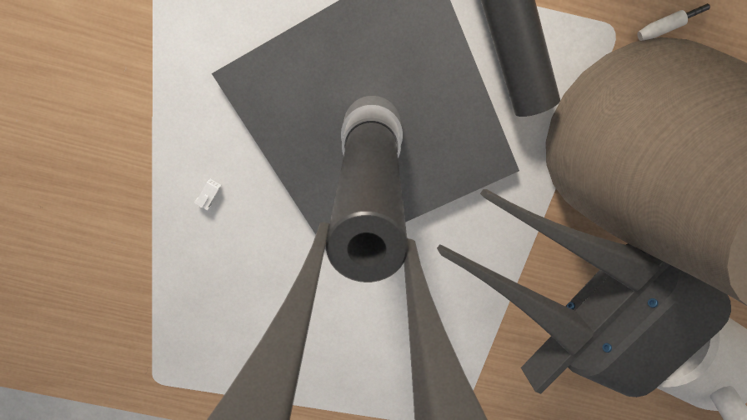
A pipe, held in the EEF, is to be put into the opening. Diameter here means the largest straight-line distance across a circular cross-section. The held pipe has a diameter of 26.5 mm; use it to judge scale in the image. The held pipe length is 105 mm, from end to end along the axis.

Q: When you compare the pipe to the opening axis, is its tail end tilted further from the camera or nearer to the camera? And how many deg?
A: 0 degrees

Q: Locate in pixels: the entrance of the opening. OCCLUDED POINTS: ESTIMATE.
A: [371, 147]

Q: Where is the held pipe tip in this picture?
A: [371, 147]

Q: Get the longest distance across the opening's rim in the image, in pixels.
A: 51

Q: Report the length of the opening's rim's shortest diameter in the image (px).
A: 48

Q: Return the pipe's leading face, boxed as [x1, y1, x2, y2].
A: [346, 122, 396, 170]

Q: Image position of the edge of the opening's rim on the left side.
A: [346, 145]

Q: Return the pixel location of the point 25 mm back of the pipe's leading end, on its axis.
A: [370, 163]

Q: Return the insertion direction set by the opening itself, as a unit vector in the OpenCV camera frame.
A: [0.01, -0.43, 0.90]

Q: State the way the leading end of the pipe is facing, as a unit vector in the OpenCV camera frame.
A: [0.01, -0.43, 0.90]

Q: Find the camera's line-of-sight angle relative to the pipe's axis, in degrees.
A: 18

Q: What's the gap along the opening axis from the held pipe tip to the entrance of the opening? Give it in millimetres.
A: 0.2 mm

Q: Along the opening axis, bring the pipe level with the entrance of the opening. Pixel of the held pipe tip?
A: [371, 147]

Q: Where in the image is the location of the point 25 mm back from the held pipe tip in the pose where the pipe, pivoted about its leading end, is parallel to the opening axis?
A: [370, 163]
